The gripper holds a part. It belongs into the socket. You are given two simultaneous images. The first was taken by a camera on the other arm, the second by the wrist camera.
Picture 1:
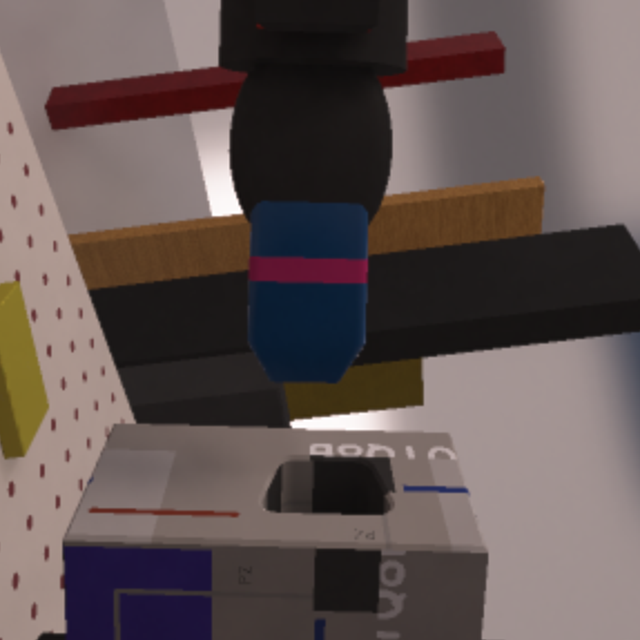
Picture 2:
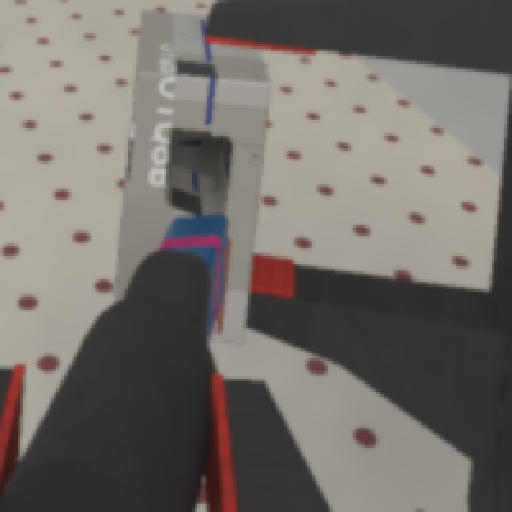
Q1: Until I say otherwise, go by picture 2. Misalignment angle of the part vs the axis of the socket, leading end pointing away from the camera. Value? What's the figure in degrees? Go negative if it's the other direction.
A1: 3
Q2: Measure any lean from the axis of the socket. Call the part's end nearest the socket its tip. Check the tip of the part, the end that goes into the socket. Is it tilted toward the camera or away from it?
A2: Away from it
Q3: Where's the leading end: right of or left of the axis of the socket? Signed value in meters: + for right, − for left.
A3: 0.000
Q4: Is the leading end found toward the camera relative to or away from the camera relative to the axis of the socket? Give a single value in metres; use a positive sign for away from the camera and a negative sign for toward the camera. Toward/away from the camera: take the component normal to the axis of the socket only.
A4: 0.002
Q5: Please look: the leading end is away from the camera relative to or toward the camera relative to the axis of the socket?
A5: away
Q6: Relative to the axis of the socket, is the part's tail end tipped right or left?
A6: left
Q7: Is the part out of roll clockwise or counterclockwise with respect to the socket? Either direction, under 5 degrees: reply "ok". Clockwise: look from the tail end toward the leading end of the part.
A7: ok
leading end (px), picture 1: (303, 376)
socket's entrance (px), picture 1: (325, 483)
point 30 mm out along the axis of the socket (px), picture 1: (336, 184)
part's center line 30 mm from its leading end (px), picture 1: (312, 59)
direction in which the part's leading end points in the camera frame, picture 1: [-0.03, 1.00, -0.03]
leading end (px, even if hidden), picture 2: (202, 238)
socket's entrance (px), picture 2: (199, 178)
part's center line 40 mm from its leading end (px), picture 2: (114, 476)
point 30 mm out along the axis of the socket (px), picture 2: (212, 308)
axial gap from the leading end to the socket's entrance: 0.011 m
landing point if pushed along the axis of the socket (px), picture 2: (198, 195)
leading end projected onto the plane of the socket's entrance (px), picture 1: (300, 483)
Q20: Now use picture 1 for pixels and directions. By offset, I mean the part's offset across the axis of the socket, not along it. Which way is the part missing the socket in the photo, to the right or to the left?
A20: It's missing it to the left.
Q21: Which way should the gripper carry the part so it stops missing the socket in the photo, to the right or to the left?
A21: It should carry it to the right.
